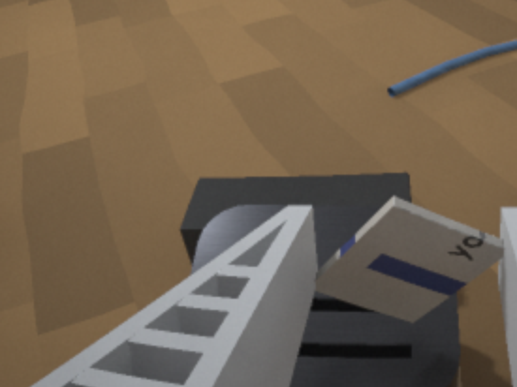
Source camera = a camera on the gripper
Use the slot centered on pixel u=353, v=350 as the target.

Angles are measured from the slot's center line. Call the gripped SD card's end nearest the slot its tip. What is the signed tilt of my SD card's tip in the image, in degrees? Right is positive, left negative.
-34°
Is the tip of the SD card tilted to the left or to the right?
The tip is tilted to the left.
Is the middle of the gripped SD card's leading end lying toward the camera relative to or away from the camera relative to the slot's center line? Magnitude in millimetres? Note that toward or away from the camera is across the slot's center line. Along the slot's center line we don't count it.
Away, 4.3 mm
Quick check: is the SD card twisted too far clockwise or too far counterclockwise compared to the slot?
clockwise
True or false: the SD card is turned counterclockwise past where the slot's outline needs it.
False
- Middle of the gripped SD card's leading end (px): (362, 302)
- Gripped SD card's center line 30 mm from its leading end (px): (448, 231)
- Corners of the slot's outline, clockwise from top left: (296, 342), (411, 344), (411, 357), (295, 355)
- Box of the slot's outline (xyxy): [295, 342, 411, 357]
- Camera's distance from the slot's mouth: 13.7 cm
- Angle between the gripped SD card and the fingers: 70 deg
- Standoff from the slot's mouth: 13.3 mm
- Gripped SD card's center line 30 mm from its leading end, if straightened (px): (344, 219)
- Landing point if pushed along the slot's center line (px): (368, 329)
